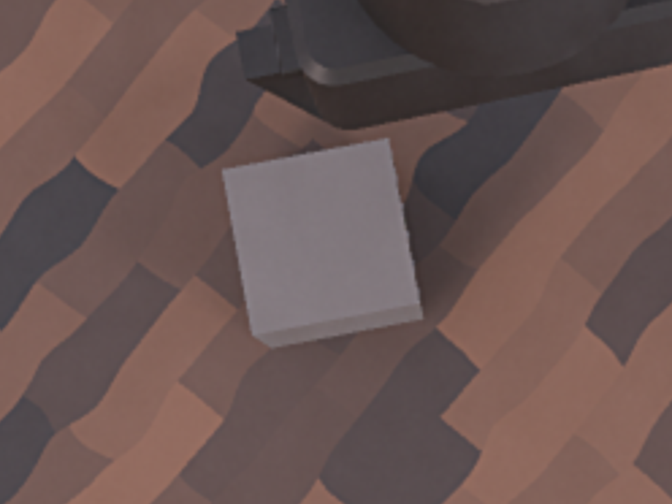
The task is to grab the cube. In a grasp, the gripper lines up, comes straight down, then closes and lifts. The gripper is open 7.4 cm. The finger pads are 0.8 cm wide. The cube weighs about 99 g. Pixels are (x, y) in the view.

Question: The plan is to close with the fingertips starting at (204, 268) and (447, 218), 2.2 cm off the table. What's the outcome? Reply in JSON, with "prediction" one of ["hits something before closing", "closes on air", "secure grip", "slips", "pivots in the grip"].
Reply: {"prediction": "secure grip"}
